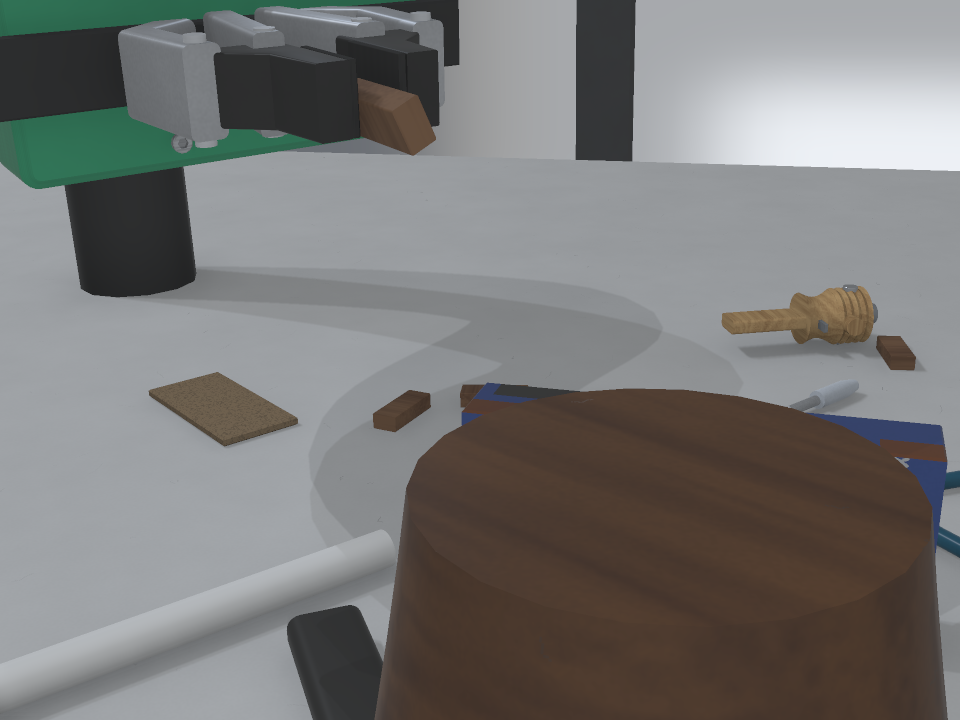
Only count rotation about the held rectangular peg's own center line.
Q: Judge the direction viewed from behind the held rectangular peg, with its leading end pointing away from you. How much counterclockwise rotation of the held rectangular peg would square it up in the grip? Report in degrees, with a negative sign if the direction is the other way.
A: 24

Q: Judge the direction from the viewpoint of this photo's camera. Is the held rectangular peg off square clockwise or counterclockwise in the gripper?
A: Counterclockwise

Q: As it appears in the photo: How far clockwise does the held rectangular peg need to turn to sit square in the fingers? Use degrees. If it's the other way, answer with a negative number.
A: 24

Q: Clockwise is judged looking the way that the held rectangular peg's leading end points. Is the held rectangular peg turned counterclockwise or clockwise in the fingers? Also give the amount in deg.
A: 24° clockwise
